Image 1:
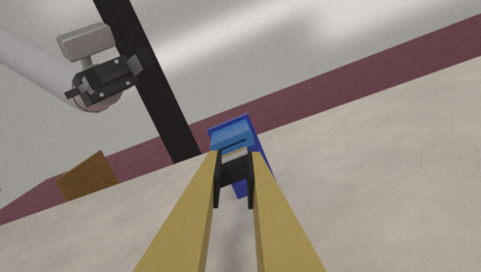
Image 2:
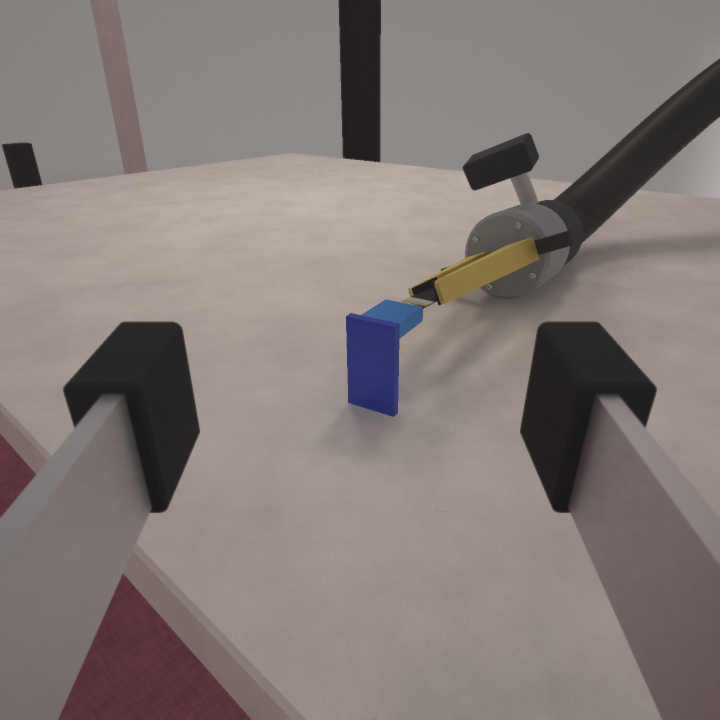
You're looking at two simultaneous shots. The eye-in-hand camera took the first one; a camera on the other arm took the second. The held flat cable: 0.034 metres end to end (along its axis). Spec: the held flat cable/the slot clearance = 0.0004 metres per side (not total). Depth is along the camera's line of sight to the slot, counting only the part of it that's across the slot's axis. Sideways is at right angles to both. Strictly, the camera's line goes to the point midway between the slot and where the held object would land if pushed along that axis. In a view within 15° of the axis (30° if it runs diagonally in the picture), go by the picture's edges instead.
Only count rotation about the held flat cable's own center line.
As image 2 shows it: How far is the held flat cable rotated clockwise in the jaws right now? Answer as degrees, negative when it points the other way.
24.3
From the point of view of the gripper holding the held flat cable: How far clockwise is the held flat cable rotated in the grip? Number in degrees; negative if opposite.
-24.3
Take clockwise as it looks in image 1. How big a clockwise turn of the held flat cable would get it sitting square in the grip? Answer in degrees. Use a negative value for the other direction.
24.3
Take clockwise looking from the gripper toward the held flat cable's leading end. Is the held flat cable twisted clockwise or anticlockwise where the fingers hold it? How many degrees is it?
24.3 degrees anticlockwise
